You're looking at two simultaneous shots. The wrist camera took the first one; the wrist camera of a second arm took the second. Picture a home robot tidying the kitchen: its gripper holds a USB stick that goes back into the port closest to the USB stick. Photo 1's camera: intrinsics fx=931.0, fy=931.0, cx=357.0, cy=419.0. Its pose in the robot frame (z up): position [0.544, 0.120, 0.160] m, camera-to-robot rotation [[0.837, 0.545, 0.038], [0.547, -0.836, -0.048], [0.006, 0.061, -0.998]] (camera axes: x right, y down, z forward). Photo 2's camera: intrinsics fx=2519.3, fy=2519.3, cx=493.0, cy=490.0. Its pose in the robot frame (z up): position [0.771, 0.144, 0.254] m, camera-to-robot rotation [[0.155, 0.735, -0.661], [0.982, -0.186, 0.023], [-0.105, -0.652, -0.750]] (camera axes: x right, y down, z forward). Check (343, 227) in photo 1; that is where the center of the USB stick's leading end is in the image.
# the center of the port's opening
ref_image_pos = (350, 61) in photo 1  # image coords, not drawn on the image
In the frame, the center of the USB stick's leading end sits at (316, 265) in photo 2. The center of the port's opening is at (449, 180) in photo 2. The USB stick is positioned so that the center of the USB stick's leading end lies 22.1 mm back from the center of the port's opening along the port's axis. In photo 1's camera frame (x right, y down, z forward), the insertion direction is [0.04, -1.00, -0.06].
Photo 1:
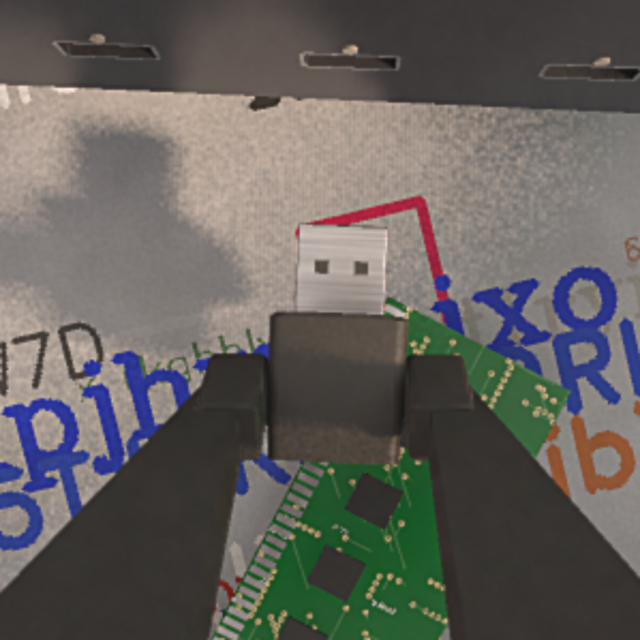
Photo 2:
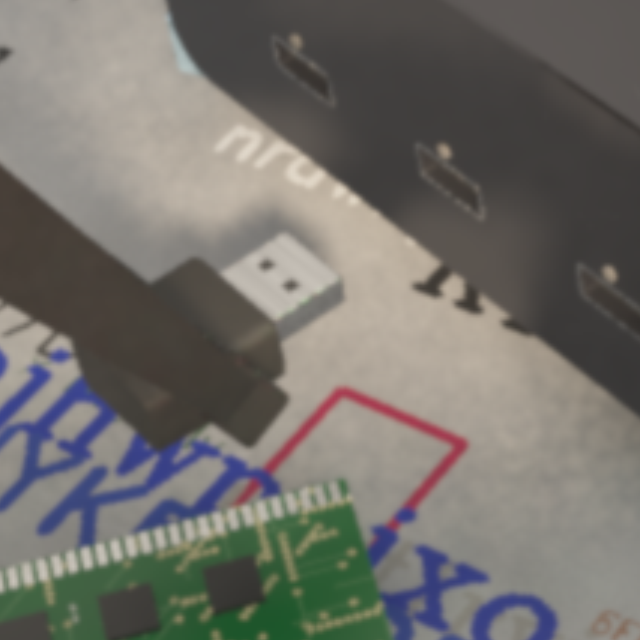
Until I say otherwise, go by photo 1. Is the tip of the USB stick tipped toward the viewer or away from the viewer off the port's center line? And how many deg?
0°
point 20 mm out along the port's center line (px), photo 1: (344, 211)
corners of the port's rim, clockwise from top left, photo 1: (303, 53), (397, 57), (395, 69), (305, 65)
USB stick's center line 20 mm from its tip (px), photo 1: (337, 374)
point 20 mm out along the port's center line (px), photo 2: (329, 257)
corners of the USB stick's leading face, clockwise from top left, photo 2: (286, 230), (342, 275), (347, 301), (292, 255)
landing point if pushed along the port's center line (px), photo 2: (449, 181)
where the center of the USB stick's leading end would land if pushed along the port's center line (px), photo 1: (350, 61)

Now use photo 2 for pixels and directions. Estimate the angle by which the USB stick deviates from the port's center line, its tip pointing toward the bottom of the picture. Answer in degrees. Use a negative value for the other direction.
0

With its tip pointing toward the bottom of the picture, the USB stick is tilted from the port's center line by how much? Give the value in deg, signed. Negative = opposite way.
0
